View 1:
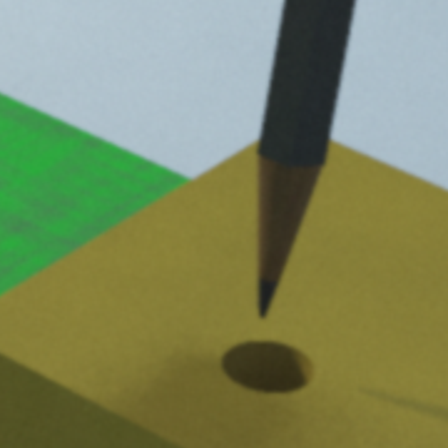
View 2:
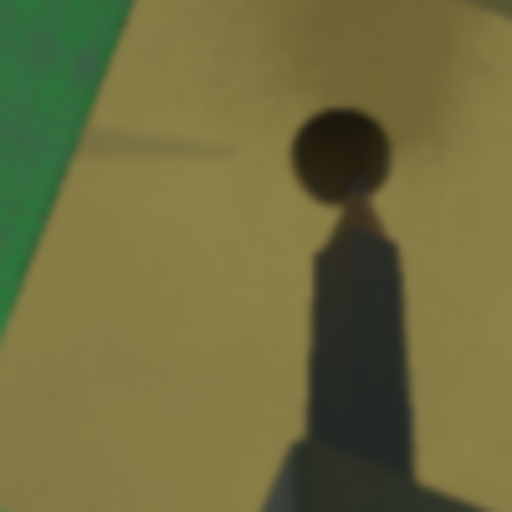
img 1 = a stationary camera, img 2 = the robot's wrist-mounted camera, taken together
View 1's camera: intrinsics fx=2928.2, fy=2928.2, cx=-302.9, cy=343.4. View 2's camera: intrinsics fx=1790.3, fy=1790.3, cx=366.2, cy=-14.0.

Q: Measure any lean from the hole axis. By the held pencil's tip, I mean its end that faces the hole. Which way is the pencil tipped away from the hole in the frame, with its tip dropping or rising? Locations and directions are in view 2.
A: rising
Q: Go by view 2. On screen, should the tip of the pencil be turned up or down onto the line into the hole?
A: down
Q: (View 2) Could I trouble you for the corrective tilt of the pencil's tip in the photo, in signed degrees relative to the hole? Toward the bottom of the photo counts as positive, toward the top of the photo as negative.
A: +8°
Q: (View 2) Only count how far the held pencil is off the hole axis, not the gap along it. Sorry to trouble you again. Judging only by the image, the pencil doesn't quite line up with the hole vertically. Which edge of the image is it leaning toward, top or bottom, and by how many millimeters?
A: Bottom, 1.6 mm
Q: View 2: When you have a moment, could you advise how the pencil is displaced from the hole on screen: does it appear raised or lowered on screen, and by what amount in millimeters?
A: Lowered, 1.6 mm
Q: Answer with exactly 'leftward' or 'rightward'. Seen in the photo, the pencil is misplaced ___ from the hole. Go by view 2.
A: rightward
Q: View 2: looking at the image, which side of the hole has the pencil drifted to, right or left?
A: right
